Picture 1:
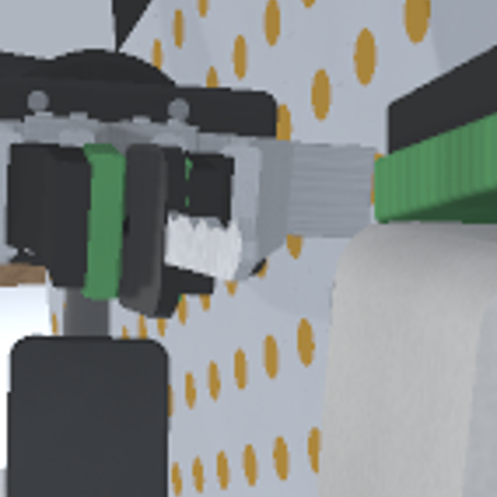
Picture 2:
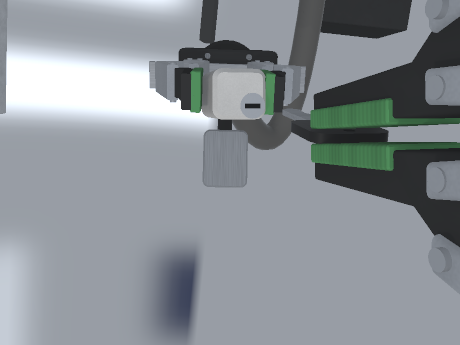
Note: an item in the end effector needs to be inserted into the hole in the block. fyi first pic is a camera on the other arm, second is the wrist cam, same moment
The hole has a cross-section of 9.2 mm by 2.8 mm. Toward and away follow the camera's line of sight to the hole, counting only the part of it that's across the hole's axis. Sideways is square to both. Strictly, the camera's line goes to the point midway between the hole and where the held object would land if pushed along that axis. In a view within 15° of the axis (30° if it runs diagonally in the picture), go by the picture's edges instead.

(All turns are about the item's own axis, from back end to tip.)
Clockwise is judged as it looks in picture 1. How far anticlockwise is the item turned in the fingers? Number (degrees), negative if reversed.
0
